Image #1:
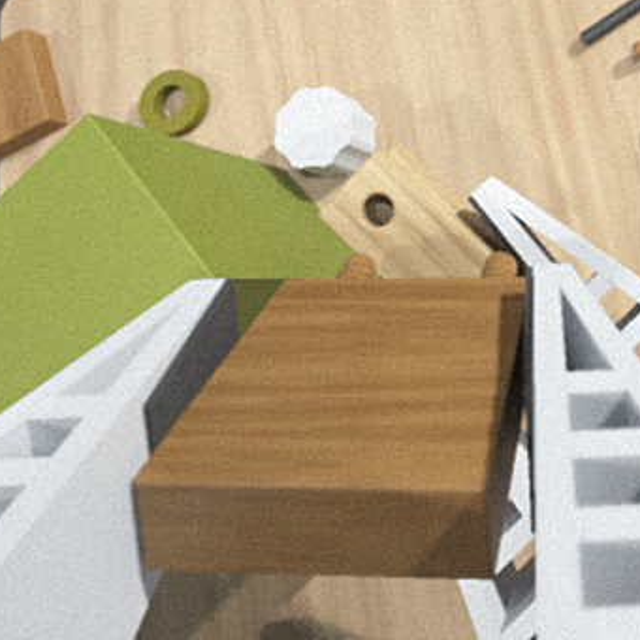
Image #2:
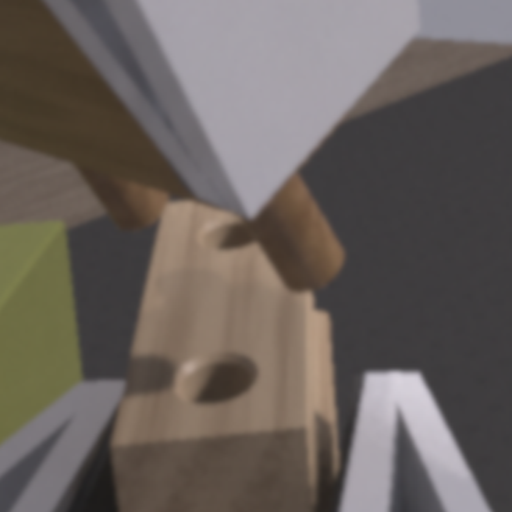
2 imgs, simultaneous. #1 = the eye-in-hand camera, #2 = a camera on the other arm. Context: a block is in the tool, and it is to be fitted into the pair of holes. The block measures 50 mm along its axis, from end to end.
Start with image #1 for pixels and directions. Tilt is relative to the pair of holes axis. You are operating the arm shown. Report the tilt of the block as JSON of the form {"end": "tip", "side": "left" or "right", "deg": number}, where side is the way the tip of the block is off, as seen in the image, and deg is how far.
{"end": "tip", "side": "right", "deg": 6}
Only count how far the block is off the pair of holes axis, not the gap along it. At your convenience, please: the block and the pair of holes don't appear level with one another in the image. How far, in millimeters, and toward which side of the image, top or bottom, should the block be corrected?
Toward the top, 1 mm
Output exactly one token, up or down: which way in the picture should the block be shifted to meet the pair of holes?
up
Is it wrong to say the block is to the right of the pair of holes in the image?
No
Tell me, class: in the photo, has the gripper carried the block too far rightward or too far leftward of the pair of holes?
It has carried it too far rightward.
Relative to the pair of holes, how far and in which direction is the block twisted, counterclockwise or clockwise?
It's twisted 44° counterclockwise.
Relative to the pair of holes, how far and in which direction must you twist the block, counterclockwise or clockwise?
Twist it 44° clockwise.
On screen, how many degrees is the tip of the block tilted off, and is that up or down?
24°, up
